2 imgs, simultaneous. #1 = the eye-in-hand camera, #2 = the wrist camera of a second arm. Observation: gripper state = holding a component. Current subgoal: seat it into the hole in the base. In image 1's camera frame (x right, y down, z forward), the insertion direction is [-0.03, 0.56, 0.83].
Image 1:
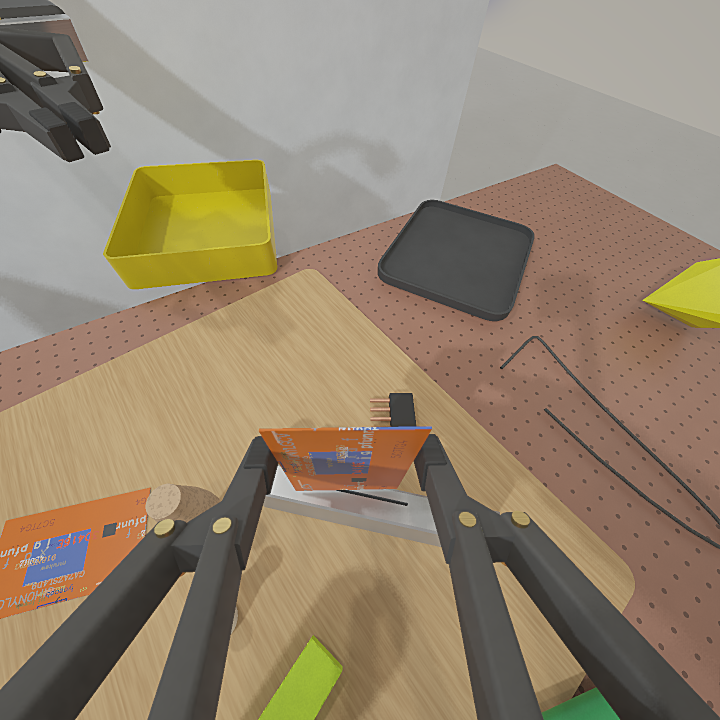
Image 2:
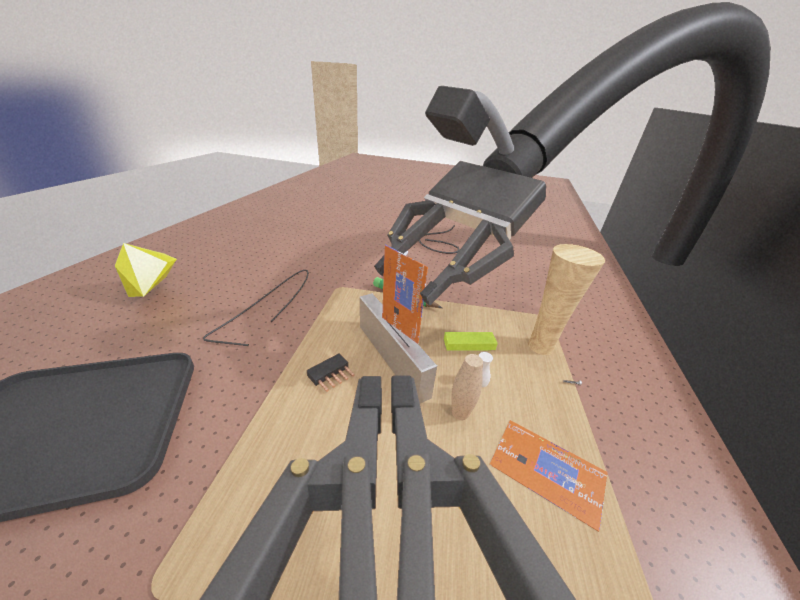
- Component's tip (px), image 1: (346, 489)
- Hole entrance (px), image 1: (358, 493)
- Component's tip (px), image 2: (399, 330)
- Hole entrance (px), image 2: (395, 331)
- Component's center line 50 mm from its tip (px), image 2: (402, 289)
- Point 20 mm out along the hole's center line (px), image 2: (396, 316)
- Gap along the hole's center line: 6.2 mm
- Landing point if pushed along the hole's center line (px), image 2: (399, 334)
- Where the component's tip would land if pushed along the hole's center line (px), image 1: (346, 491)

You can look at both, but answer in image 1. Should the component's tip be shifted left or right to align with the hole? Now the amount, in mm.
Right, 6.4 mm

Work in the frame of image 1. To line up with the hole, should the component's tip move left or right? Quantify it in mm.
Right, 6.4 mm

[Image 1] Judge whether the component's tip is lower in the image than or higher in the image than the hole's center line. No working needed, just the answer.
Higher

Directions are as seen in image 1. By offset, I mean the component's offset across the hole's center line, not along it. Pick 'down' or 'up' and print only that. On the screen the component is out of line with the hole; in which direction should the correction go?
down

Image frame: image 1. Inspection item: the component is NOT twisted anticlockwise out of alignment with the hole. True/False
False

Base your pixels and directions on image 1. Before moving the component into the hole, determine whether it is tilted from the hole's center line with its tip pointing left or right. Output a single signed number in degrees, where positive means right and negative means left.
0

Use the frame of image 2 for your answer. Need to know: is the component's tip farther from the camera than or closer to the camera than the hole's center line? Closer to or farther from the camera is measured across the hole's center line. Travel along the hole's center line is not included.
Closer

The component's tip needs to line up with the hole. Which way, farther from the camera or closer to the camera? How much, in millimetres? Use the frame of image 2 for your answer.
Farther, 5.3 mm
